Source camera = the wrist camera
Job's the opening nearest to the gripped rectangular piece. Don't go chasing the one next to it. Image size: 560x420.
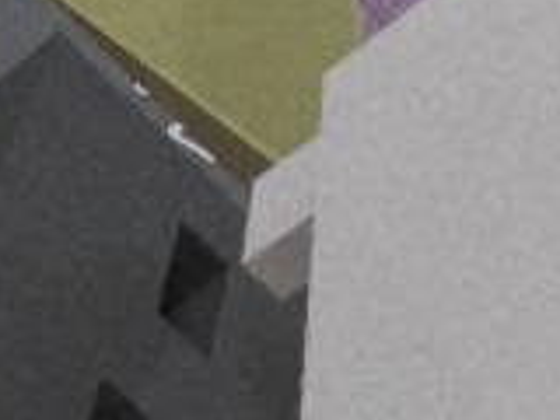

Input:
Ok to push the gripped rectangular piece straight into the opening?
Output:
No. Twist the gripped rectangular piece 2.7° clockwise, as seen from its rear end. Then slide it straight in.
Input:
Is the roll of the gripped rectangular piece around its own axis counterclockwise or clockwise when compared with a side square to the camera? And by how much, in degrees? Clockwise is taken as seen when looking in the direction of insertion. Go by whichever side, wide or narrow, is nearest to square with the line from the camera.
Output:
28.5° counterclockwise
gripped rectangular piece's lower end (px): [267, 239]
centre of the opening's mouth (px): [196, 288]
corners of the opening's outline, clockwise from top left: [183, 219], [231, 267], [211, 361], [159, 311]
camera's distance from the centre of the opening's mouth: 15.3 cm
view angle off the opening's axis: 58.6°
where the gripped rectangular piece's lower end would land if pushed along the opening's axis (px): [196, 290]
